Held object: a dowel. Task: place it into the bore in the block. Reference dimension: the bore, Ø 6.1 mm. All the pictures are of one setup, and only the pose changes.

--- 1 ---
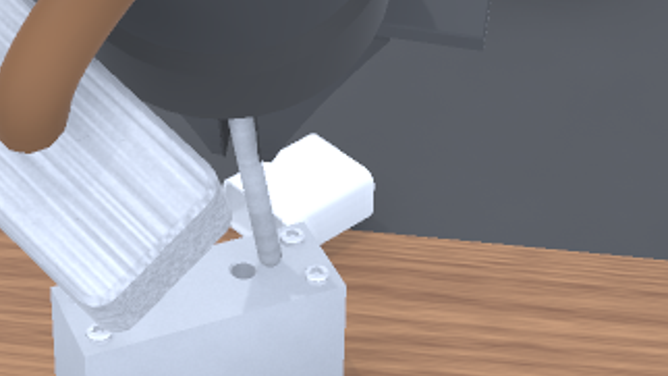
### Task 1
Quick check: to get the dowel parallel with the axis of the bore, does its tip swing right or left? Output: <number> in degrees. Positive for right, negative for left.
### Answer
-10
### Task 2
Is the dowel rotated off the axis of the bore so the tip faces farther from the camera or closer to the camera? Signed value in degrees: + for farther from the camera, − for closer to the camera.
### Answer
-2
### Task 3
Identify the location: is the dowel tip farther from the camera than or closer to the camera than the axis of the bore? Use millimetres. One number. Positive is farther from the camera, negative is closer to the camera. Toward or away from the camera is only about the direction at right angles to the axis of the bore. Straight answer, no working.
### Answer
+2
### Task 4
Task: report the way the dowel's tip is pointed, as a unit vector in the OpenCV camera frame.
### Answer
[0.18, 0.85, 0.49]
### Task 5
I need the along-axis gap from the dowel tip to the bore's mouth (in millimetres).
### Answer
0 mm

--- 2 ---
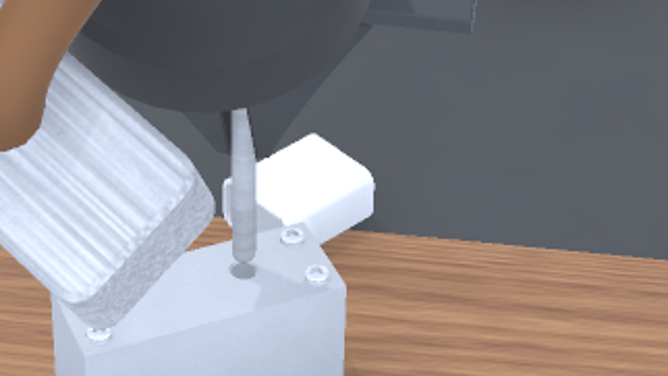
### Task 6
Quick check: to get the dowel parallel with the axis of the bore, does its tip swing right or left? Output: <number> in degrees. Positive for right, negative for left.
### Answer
0
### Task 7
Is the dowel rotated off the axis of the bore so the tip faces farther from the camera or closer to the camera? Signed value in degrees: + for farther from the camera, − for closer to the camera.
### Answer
0
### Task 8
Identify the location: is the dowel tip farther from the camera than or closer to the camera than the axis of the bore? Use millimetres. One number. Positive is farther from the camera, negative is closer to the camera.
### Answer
0
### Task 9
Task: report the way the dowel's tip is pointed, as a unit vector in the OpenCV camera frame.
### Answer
[0.00, 0.85, 0.52]
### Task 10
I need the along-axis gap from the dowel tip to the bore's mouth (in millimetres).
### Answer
3 mm

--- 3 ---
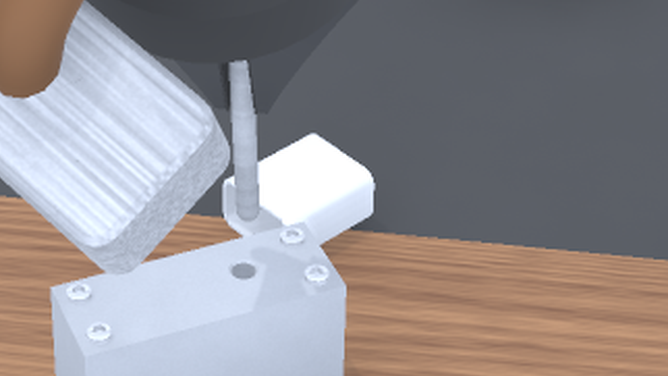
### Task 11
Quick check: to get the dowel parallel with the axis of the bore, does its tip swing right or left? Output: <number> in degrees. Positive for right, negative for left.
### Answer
-2
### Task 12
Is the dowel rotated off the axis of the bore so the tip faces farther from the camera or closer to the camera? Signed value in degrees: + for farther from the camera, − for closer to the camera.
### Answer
-1
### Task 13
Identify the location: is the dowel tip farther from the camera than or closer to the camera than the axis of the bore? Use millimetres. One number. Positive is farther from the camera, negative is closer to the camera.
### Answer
+8
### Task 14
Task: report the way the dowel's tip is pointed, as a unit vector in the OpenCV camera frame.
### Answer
[0.04, 0.86, 0.50]
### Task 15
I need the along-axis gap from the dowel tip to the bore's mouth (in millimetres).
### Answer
10 mm

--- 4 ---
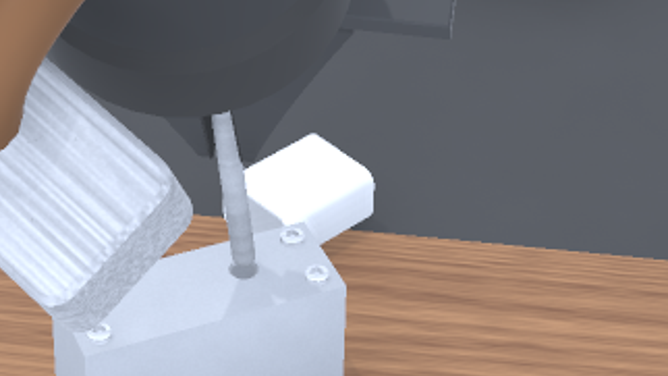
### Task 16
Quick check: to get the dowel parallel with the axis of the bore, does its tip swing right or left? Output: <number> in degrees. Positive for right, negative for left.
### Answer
-6
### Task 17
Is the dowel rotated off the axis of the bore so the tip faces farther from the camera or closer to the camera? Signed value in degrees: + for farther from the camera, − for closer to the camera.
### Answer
-1
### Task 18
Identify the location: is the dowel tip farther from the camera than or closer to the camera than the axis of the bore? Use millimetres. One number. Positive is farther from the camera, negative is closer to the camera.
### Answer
+2
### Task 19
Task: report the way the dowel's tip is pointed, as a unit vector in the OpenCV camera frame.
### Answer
[0.11, 0.85, 0.51]
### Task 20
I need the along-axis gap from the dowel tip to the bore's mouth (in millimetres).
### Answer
0 mm

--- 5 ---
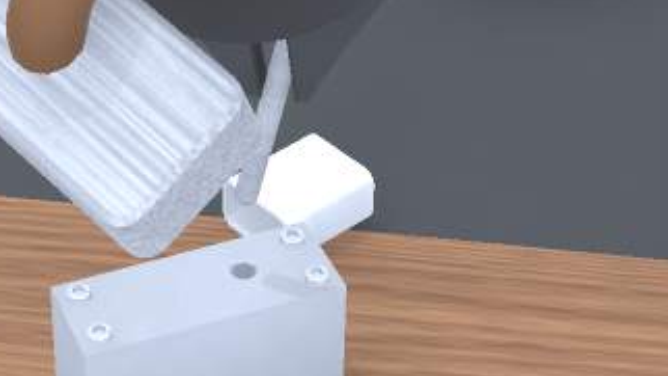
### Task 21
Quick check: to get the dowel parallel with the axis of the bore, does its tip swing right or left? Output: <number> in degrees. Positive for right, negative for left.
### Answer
+12
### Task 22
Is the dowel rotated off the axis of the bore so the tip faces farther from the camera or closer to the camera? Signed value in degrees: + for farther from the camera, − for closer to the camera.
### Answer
+2
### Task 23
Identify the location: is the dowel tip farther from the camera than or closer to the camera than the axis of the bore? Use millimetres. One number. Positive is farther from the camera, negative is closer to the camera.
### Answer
0
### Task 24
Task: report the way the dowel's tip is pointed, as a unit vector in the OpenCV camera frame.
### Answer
[-0.21, 0.82, 0.54]
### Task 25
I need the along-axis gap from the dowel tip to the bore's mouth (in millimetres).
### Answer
21 mm
